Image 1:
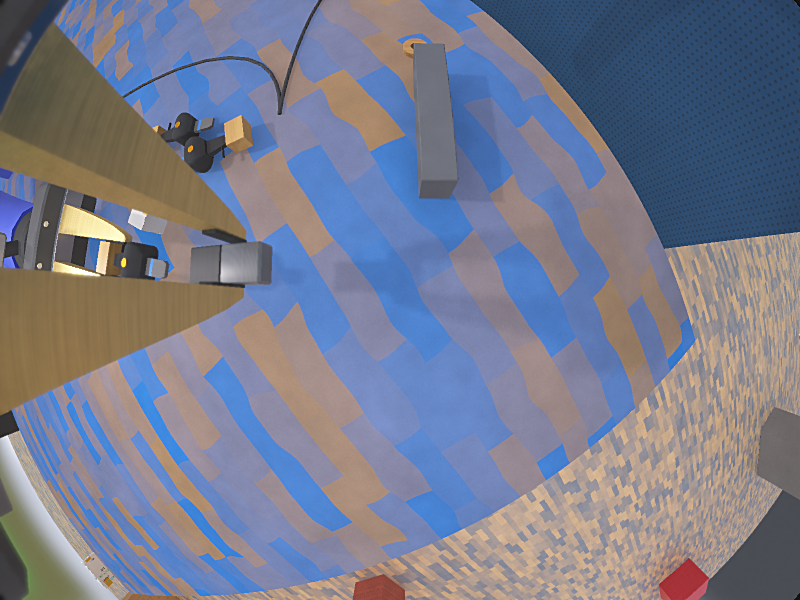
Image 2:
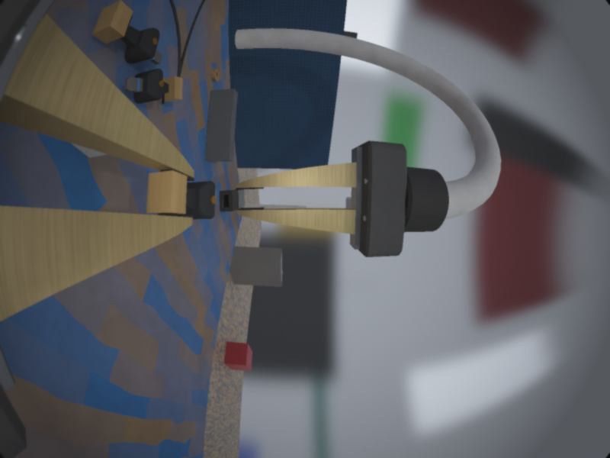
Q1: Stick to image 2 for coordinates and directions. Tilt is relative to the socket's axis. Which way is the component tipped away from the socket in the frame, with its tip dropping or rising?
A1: dropping
